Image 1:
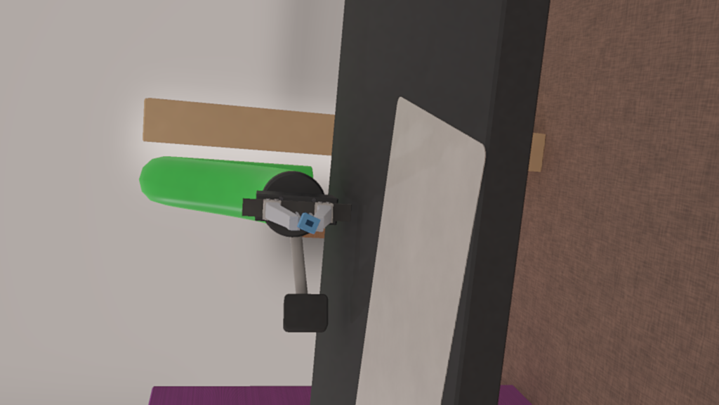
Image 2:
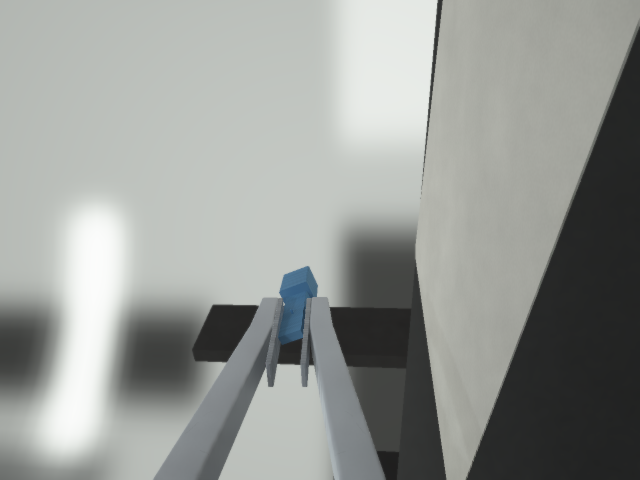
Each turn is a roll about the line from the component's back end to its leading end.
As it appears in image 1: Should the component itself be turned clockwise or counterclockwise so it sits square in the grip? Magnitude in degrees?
Counterclockwise, 21 deg
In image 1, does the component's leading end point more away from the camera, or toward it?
Toward
